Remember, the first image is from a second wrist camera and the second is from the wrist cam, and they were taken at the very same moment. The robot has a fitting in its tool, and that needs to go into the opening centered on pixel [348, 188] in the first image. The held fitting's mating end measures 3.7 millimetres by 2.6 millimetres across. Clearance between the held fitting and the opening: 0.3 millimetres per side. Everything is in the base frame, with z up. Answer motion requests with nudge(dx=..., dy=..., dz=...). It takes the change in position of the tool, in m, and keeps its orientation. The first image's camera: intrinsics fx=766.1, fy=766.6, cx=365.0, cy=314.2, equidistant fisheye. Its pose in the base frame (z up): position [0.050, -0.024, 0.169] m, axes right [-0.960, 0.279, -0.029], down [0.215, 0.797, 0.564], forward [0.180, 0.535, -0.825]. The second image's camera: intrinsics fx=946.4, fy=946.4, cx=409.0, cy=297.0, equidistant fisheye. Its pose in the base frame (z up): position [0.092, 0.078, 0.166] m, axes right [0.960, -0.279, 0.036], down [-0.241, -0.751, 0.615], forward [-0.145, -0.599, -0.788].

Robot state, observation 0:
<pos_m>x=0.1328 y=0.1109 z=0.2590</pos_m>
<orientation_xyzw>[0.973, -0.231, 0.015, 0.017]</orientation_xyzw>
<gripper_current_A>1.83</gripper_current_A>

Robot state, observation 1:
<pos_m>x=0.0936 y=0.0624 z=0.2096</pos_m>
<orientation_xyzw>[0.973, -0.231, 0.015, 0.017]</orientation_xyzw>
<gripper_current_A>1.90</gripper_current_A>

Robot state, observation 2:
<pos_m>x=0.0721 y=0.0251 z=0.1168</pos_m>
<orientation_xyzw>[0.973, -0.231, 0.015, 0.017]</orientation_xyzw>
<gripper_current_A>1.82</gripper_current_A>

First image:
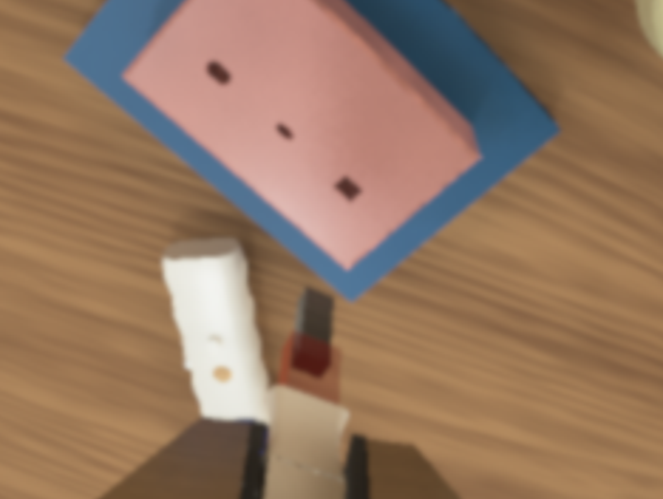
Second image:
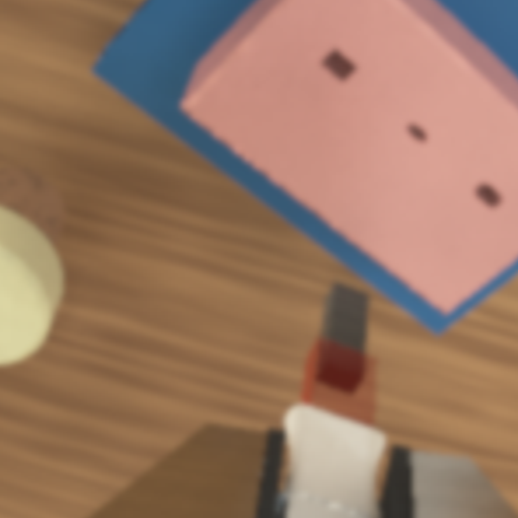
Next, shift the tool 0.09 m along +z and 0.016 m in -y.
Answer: nudge(dx=0.0000, dy=-0.0160, dz=0.0900)

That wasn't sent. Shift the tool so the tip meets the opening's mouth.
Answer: nudge(dx=-0.0001, dy=0.0059, dz=-0.0438)
